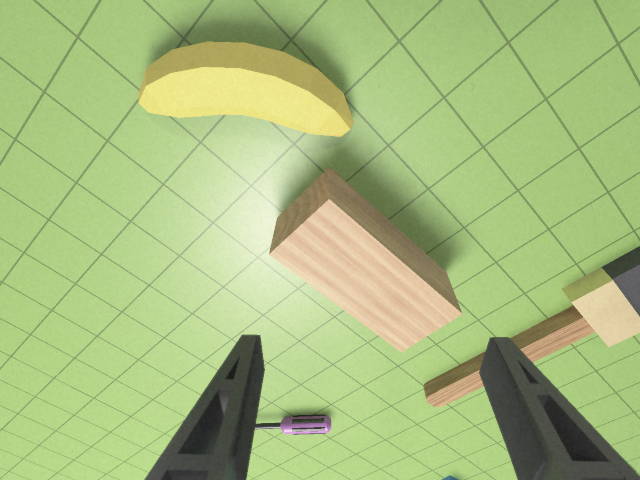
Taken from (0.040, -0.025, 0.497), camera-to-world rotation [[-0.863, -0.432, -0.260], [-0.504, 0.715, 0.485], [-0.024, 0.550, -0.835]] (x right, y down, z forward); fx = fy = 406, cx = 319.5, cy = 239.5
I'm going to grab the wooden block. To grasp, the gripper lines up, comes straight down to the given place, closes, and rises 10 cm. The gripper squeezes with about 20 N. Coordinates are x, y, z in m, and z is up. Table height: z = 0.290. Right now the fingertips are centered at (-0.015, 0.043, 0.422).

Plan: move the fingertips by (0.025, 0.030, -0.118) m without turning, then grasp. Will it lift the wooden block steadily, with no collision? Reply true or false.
false

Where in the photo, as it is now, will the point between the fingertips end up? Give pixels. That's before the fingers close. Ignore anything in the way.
(283, 195)
